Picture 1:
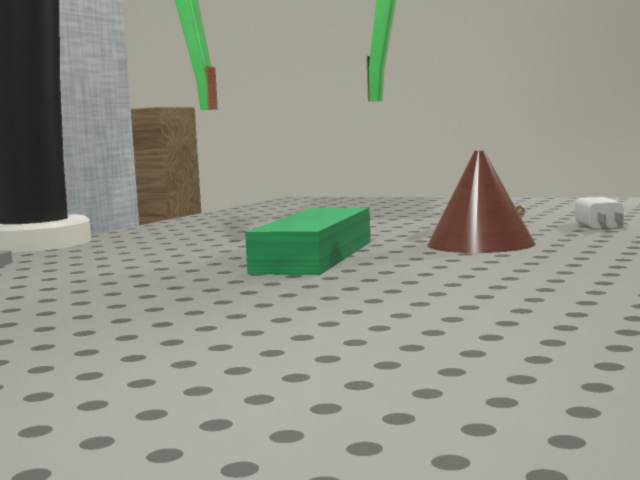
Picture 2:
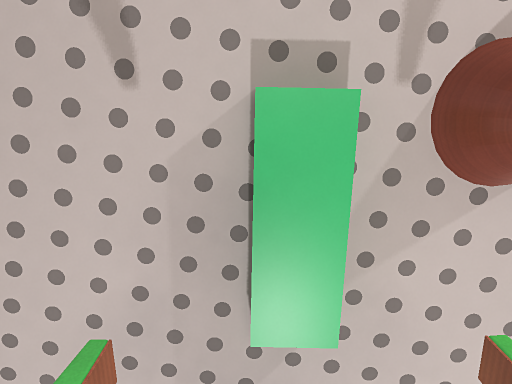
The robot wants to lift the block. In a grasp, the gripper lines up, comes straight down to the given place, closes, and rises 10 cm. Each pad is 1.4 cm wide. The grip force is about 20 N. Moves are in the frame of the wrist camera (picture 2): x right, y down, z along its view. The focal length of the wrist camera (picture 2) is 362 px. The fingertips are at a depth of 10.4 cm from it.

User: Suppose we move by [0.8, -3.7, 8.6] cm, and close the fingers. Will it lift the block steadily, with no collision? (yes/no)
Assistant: yes
